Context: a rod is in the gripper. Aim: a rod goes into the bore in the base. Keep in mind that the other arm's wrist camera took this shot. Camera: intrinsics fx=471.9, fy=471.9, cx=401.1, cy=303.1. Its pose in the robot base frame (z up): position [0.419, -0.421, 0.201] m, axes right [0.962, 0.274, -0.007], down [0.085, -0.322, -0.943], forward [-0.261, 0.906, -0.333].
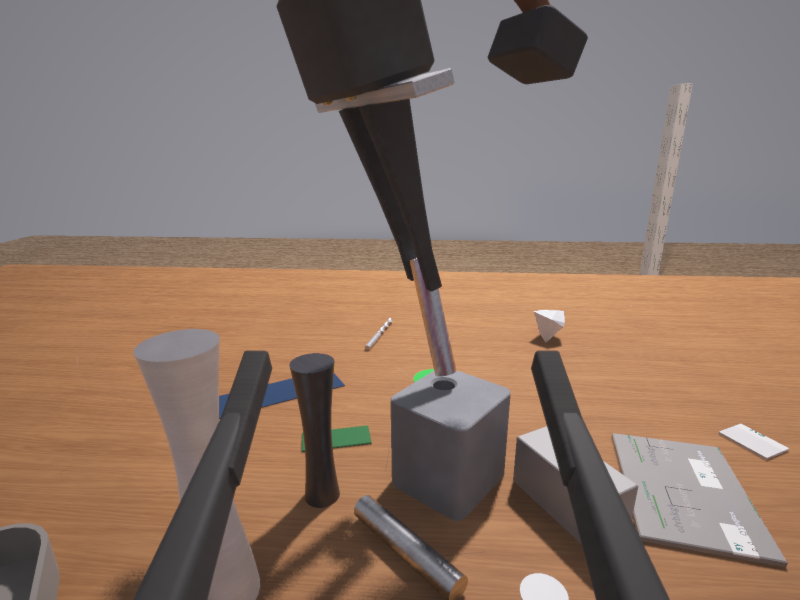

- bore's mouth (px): (444, 383)
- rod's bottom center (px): (445, 372)
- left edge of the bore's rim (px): (432, 383)
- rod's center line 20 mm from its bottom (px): (438, 340)
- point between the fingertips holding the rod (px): (424, 282)
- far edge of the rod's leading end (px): (446, 369)
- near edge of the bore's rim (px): (443, 389)
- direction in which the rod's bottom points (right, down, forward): [0.22, 0.97, 0.10]
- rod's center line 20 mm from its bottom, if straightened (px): (446, 342)
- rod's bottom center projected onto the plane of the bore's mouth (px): (445, 385)
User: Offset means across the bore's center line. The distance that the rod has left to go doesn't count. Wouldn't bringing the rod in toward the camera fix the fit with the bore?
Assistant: No
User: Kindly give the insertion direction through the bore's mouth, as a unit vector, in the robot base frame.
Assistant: [0.00, 0.00, -1.00]
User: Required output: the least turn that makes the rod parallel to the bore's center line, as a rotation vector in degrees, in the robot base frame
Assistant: [10, 16, 0]
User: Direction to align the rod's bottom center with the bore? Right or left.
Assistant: left
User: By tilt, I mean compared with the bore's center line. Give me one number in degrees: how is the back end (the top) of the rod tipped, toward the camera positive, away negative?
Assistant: -12°
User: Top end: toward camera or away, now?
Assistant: away
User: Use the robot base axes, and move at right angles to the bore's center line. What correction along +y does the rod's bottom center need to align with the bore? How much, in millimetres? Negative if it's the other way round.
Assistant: 2.2
